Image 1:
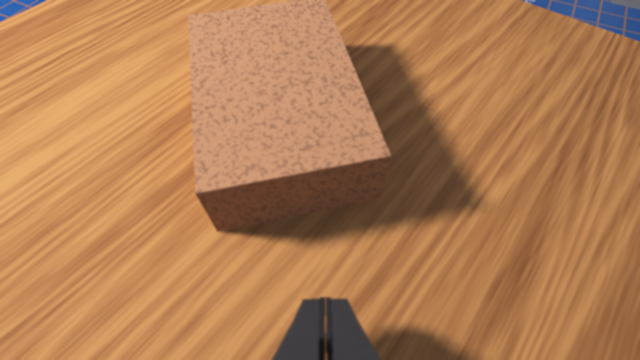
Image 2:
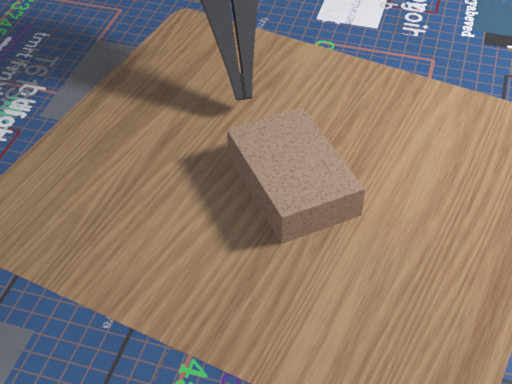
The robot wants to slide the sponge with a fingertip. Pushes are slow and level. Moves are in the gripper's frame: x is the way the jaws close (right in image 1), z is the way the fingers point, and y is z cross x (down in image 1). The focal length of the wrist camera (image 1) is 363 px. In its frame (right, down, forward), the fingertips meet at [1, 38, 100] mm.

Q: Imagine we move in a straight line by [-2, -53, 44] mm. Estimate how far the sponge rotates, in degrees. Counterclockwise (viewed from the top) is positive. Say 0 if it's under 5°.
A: 8

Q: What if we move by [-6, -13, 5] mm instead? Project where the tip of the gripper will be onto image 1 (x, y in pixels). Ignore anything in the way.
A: [303, 264]

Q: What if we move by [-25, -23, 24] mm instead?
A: [249, 218]
